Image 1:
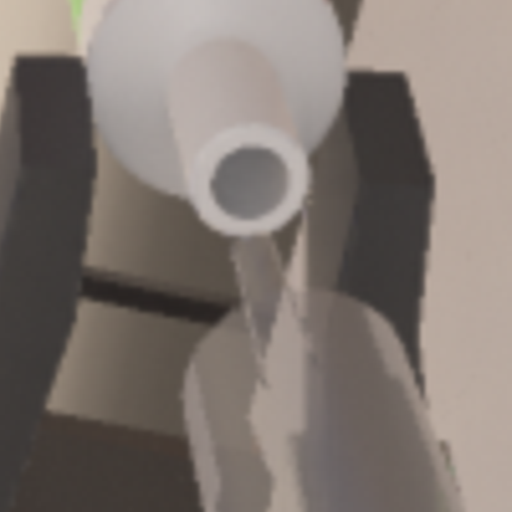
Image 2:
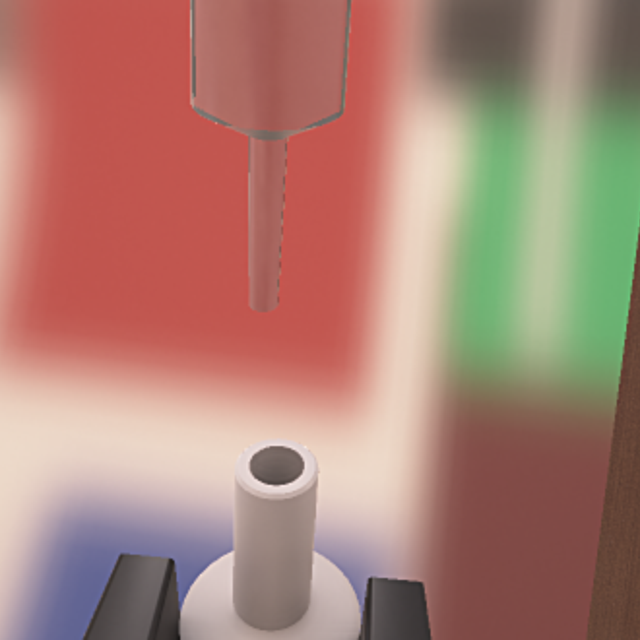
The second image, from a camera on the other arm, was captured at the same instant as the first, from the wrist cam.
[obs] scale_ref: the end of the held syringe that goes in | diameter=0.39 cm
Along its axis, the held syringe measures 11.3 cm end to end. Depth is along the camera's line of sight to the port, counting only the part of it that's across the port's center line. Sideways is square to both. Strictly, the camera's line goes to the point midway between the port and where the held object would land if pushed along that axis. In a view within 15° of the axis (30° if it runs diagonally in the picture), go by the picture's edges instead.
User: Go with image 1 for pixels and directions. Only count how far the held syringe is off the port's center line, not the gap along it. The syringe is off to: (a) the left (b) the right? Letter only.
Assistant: a
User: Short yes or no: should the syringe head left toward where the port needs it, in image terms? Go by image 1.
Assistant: No
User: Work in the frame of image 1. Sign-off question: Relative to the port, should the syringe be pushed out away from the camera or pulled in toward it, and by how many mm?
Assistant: Out away from the camera, 3.3 mm
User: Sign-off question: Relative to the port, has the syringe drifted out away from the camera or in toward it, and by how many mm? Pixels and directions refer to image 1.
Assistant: In toward the camera, 3.3 mm
